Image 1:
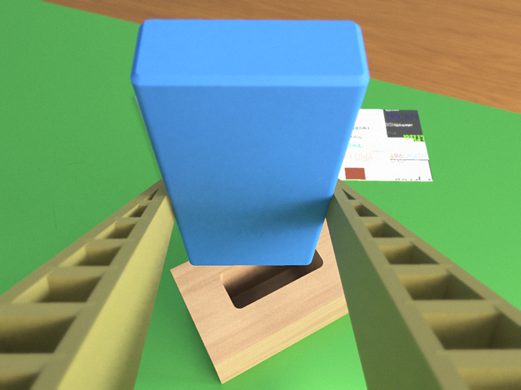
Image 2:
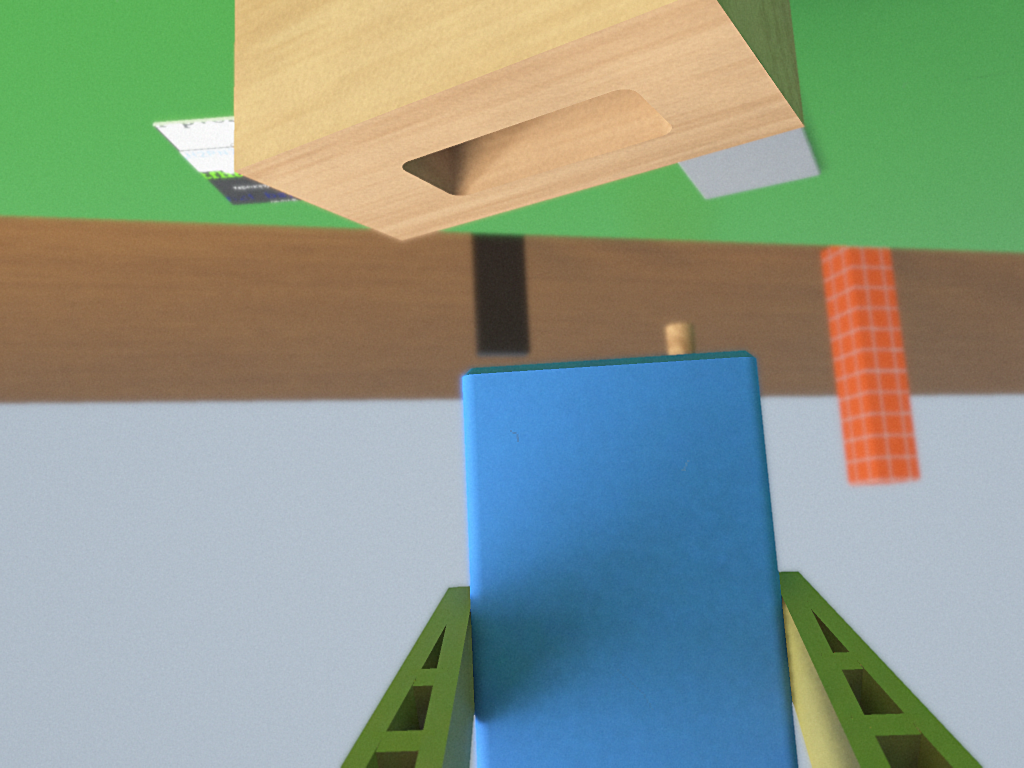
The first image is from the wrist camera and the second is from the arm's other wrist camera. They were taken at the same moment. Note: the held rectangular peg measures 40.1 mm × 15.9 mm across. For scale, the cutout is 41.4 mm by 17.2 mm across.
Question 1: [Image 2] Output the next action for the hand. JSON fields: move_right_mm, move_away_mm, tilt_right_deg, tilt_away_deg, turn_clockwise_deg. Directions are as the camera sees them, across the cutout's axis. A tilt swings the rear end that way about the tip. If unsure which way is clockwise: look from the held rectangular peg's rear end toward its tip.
{"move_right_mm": -8.8, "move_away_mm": 4.6, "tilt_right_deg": 0, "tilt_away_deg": 0, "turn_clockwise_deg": -28}
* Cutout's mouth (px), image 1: (272, 269)
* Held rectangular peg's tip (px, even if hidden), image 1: (250, 244)
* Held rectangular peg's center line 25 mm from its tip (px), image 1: (250, 209)
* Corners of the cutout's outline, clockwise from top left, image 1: (217, 274), (304, 231), (325, 264), (236, 311)
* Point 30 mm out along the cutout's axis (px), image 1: (275, 239)
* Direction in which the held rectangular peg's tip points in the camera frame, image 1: [-0.02, 0.50, 0.87]
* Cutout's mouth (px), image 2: (532, 148)
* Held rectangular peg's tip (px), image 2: (605, 368)
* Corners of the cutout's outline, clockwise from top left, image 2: (395, 165), (630, 85), (677, 131), (457, 198)
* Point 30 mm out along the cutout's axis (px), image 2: (543, 334)
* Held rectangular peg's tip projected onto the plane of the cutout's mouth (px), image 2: (589, 130)
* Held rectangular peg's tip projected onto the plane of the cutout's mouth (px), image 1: (250, 280)
